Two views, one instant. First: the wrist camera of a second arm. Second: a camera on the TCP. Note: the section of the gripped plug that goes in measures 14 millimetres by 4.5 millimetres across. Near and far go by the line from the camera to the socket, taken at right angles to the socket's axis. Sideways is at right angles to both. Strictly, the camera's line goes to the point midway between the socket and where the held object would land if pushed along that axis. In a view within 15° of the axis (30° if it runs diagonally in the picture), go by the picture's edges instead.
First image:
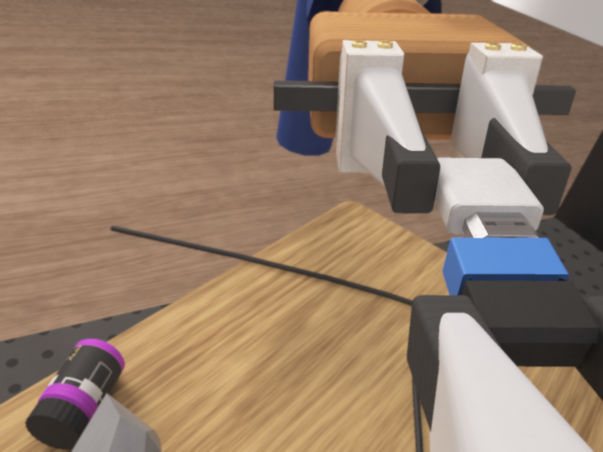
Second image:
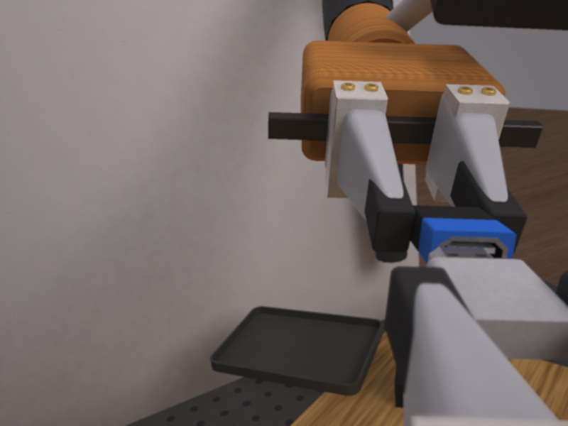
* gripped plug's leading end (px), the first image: (509, 244)
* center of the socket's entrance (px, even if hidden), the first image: (493, 256)
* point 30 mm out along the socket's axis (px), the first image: (457, 174)
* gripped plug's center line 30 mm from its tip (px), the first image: (468, 174)
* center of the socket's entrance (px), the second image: (472, 251)
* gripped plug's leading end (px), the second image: (459, 255)
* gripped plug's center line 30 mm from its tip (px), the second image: (516, 333)
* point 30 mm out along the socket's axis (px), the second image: (533, 311)
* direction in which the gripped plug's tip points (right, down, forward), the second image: [0.01, -0.36, 0.93]
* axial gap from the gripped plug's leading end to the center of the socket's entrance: 3.6 mm
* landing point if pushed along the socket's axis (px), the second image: (454, 250)
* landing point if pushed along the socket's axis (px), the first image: (515, 256)

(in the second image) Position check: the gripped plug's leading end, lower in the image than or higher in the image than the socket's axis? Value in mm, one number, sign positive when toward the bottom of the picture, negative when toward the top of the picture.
-0.2

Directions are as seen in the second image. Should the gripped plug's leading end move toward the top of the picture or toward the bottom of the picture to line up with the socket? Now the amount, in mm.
down, 0.2 mm

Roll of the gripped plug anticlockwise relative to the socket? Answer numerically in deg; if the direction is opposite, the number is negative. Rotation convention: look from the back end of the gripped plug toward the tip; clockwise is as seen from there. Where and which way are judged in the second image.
0

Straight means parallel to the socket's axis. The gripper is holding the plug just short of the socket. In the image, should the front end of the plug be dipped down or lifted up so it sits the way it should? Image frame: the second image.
down

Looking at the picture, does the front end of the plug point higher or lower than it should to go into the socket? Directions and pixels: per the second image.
higher

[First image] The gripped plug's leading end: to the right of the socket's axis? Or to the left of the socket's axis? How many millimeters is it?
right, 3.7 mm

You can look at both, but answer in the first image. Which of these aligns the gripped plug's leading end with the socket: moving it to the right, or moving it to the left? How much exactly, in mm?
left, 3.7 mm

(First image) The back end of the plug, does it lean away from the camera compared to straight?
Yes

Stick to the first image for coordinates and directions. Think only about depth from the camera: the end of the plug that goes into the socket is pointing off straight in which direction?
Toward the camera
